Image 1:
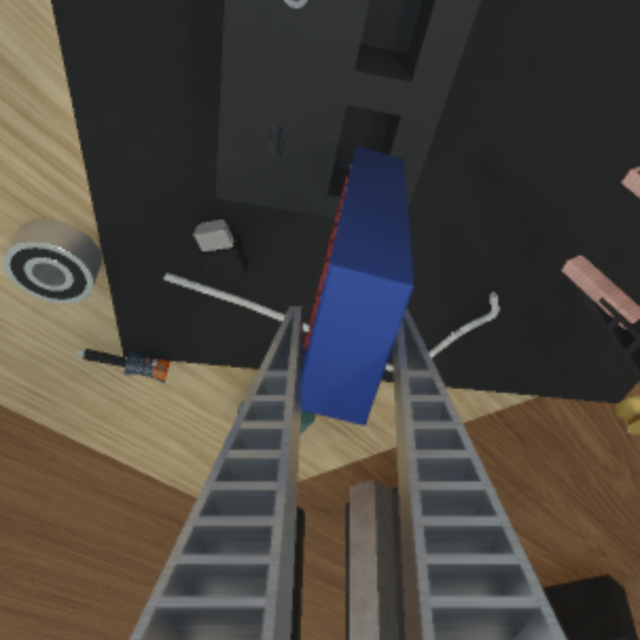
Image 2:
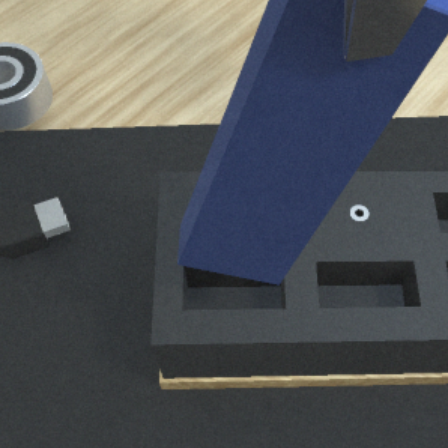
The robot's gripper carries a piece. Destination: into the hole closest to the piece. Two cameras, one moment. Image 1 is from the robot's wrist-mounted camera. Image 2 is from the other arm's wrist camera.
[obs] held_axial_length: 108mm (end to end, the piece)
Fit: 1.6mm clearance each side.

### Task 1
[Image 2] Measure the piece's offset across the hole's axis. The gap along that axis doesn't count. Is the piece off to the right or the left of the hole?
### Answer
It's off to the left.
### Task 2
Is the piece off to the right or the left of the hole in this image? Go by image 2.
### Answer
The left
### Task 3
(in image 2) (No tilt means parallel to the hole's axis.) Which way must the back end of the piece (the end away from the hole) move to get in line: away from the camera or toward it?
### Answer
Toward it
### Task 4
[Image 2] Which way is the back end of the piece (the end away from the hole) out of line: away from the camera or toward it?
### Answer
Away from the camera
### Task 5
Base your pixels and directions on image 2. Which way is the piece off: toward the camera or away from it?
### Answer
Toward the camera, 1.4 mm.
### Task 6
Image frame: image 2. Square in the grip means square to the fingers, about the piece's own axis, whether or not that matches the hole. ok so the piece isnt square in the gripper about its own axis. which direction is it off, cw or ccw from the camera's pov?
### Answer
cw
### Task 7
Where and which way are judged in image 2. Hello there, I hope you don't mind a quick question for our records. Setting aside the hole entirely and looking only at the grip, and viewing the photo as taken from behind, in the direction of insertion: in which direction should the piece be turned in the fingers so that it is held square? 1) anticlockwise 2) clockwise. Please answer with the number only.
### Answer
1
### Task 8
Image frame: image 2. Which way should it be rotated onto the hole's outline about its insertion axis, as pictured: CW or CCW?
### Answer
CCW
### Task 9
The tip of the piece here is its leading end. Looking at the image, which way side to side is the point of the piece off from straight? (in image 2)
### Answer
Left
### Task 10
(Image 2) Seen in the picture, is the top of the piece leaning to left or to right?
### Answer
right
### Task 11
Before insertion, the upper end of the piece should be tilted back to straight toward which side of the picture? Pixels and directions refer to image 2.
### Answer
Left
